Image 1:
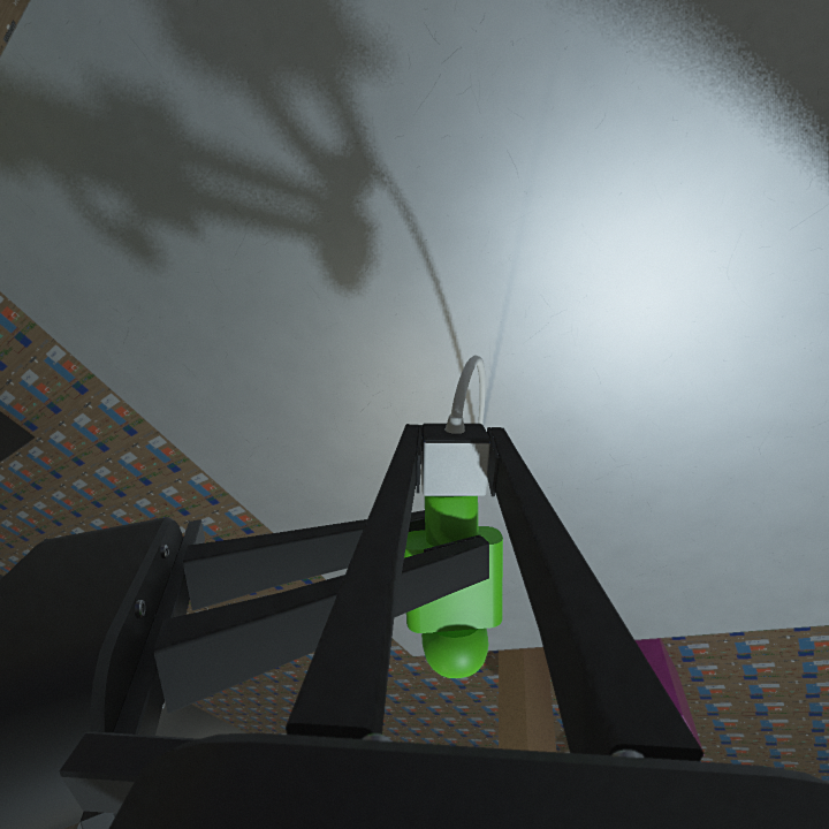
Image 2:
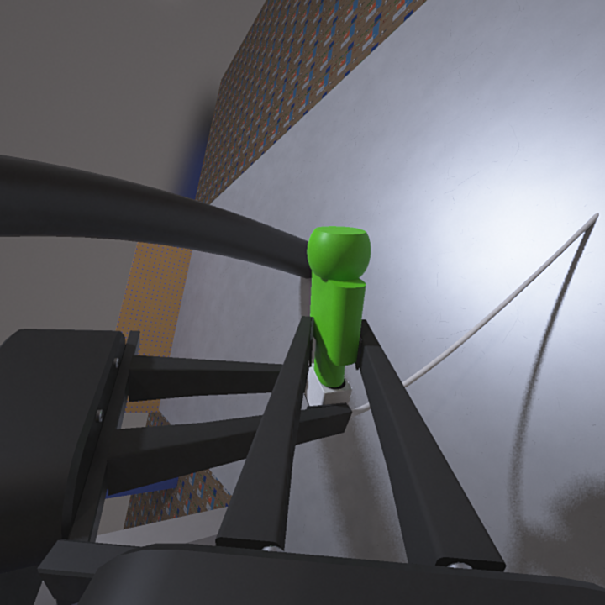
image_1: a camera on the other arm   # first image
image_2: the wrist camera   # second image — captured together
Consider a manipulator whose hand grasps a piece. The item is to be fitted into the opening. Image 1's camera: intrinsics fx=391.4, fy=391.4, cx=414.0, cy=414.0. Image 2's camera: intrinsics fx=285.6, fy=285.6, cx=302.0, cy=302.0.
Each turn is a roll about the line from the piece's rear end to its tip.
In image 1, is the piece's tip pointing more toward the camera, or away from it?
toward
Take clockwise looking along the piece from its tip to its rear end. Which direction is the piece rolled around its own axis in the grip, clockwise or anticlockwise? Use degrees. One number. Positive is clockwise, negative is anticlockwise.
18
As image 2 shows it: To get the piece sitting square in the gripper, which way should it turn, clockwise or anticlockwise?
clockwise
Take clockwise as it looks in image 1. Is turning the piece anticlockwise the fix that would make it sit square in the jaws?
yes
